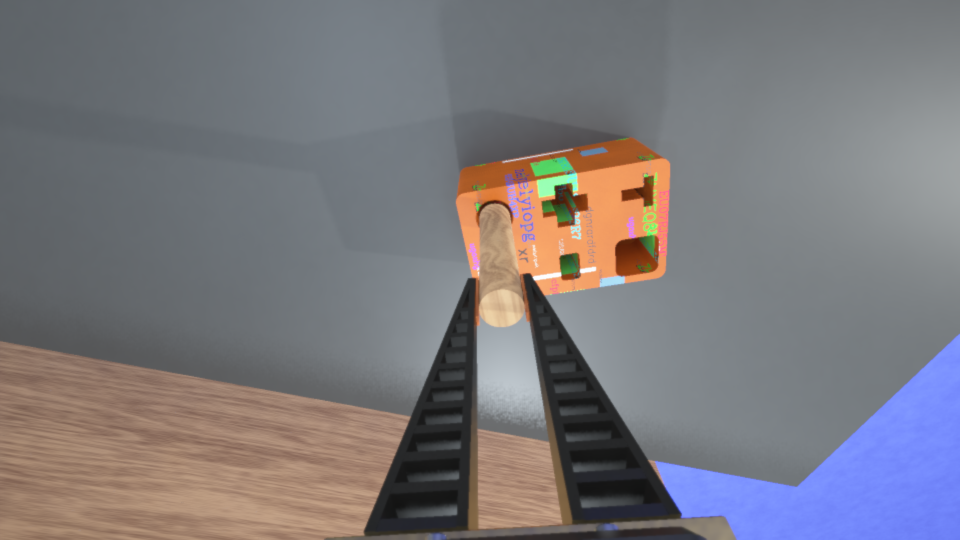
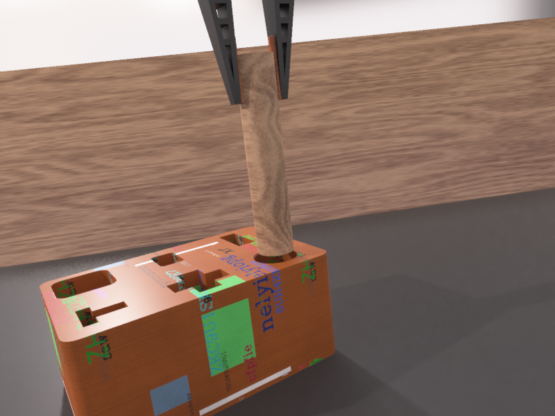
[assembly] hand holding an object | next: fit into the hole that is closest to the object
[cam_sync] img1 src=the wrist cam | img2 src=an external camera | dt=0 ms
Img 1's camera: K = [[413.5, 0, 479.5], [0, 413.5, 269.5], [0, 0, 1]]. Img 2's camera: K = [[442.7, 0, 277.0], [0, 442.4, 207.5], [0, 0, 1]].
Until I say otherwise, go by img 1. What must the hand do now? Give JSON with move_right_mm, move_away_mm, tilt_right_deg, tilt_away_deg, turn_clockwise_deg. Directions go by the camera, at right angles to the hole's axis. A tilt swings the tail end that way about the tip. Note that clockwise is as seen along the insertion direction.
{"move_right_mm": -0.1, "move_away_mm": 1.0, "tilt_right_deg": 0, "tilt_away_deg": 0, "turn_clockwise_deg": 0}
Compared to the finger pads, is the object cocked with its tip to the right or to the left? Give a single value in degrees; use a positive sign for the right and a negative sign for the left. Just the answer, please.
0
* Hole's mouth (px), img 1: (494, 217)
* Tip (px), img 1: (494, 218)
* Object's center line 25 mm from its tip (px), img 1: (496, 234)
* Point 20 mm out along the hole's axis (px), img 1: (495, 230)
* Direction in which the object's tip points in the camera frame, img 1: [0.00, -0.49, 0.87]
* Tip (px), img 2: (275, 250)
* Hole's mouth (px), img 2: (275, 255)
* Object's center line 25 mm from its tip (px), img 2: (270, 205)
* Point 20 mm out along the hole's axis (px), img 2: (271, 220)
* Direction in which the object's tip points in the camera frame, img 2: [0.11, 0.97, 0.22]
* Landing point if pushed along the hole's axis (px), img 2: (276, 255)
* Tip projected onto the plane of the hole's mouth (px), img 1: (494, 216)
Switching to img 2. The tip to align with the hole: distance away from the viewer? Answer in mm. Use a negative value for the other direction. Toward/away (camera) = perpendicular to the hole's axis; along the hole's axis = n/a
0.9
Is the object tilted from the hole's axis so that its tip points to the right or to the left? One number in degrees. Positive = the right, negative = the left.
0
